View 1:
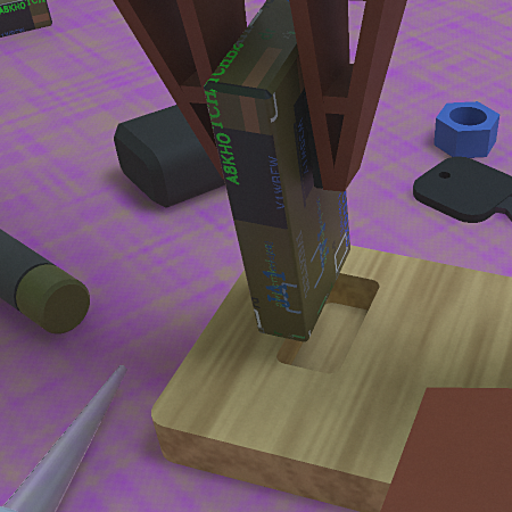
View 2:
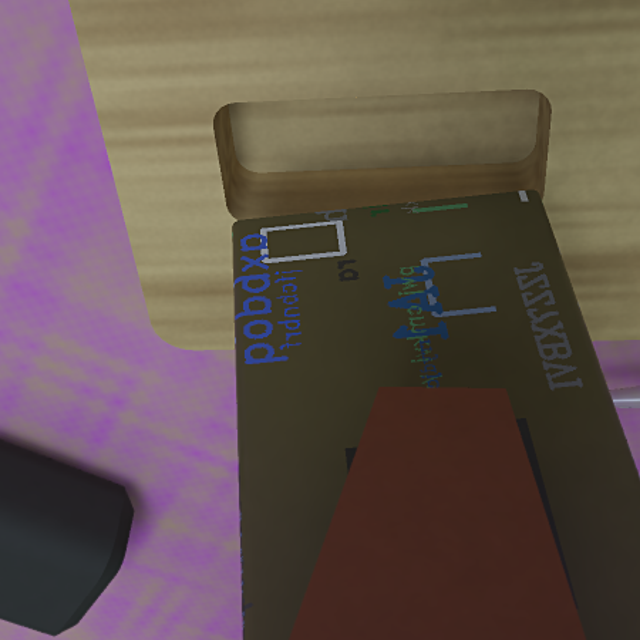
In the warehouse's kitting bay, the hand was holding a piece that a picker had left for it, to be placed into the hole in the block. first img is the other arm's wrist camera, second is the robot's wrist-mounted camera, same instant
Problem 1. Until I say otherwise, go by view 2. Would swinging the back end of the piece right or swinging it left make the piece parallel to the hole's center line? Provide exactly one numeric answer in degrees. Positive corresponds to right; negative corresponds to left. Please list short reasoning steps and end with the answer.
Tip at [385, 246]
20 mm back along its center line: [409, 373]
If it were straight, that would be at [384, 373]
The difference has a component of 24.4 px right
At about 10.28 px/mm, that's 24.4 / 10.28 = 2.4 mm
Its back end leans asin(2.4 / 20) = 7° that way, so its tip points left
So: -7

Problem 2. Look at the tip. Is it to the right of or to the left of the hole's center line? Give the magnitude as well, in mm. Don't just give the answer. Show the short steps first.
Tip at [385, 246], hole at [381, 160]
Gap along the axis ≈ 7.9 mm
Pushed straight in, it lands at [386, 203]
Its miss has a component of 5.4 px right
Scale that way ≈ 8.85 px/mm
Offset = 5.4 / 8.85 = 0.6 mm
So: Right, 0.6 mm

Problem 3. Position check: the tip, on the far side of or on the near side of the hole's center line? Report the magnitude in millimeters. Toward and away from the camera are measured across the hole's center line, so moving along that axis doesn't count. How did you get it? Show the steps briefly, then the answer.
View 2: tip at [385, 246], hole at [381, 160]
View 1: tip at [306, 290], hole at [330, 319]
Let g be the gap along the axis, d the offset away from view 2's camera, and s the offset to the right in view 2
s ≈ 0.6 mm
In view 2 it looks 9.1 mm out along the axis: 0.55 g + 0.84 d = 9.1
In view 1 it looks -5.5 mm across the axis (right is positive): -0.92 d - 0.39 s = -5.5
Solving: g = 7.8 mm, d = 5.7 mm
So: Far side, 5.7 mm
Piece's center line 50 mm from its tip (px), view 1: [279, 103]
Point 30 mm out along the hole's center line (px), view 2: [378, 344]
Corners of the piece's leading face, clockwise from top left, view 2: [240, 221], [529, 191], [522, 268], [251, 296]
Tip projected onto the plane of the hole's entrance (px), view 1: [308, 315]

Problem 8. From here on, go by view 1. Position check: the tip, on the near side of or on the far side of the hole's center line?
Far side

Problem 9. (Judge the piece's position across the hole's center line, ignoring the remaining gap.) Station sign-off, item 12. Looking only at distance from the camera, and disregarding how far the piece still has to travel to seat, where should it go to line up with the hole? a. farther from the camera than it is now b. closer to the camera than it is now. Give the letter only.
b
